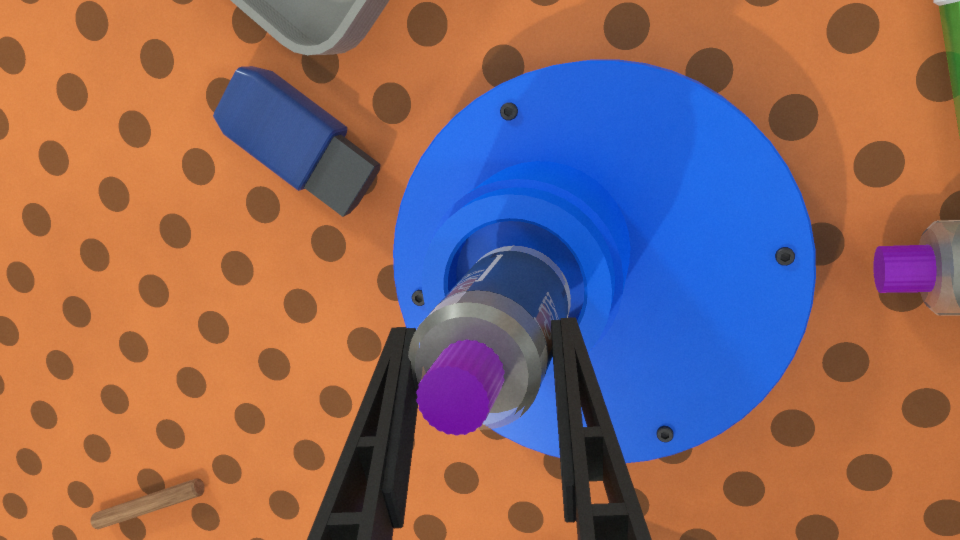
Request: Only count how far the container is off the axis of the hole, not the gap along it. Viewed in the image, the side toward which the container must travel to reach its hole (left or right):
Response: Left

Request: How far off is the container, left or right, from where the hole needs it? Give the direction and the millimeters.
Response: 1.5 mm right
